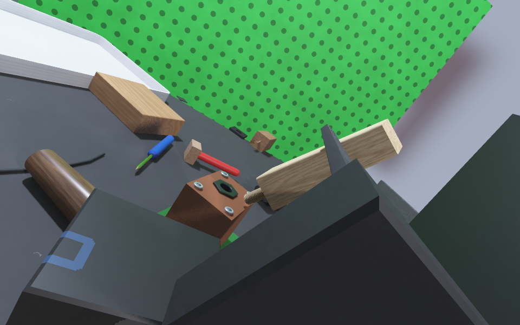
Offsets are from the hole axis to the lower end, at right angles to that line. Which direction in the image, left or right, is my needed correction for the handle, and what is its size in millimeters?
Left, 16.6 mm
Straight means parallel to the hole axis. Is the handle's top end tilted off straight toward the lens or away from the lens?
Toward the lens, 25 degrees.
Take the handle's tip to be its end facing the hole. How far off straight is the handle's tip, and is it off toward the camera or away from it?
25°, away from the camera
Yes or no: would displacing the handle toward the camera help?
No
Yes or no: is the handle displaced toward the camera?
Yes
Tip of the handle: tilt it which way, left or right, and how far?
21° to the right
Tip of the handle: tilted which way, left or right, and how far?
21° to the left
